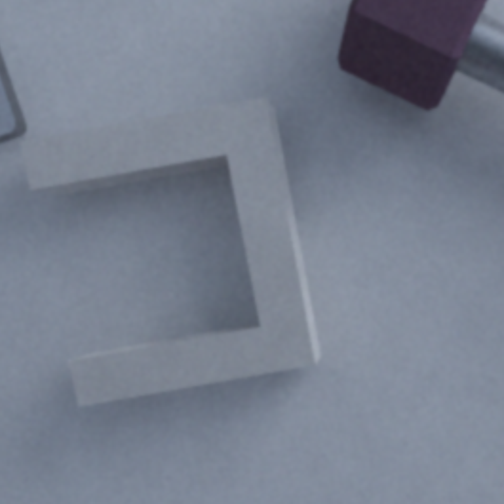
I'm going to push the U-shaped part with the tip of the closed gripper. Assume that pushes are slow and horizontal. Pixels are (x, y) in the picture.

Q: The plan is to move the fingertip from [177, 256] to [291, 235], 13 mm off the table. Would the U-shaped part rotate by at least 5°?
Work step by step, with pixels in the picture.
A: In the picture, it goes mostly right.
The center of mass is at [203, 250].
The push's line passes through the center of mass.
Pushing right, through the center of mass, slides it with almost no turn.
Answer: No
